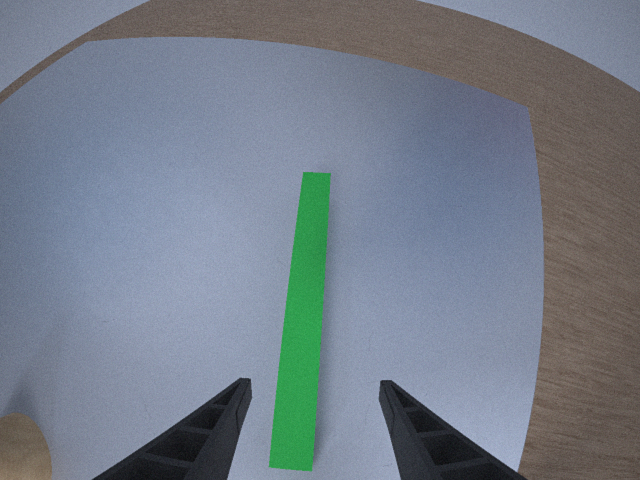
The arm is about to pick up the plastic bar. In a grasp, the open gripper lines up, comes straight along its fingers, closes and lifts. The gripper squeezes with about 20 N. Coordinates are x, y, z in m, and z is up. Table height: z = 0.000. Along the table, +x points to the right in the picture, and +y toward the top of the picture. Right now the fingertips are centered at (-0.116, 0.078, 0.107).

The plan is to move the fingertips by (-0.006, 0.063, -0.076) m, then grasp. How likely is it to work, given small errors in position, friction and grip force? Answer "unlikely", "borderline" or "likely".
unlikely

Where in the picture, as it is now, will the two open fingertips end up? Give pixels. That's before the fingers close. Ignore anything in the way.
(271, 307) and (340, 308)

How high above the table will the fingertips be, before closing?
0.032 m

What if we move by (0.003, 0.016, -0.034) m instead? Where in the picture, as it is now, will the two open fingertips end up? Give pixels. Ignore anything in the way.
(275, 366) and (370, 367)

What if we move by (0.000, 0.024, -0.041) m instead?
(270, 353) and (360, 354)

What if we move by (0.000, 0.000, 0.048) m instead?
(210, 345) and (421, 349)

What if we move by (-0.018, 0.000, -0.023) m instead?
(217, 395) and (322, 401)

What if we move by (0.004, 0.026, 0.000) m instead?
(268, 316) and (385, 317)

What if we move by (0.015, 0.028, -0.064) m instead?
(304, 358) and (382, 358)

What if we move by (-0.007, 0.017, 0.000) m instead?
(234, 340) and (355, 343)
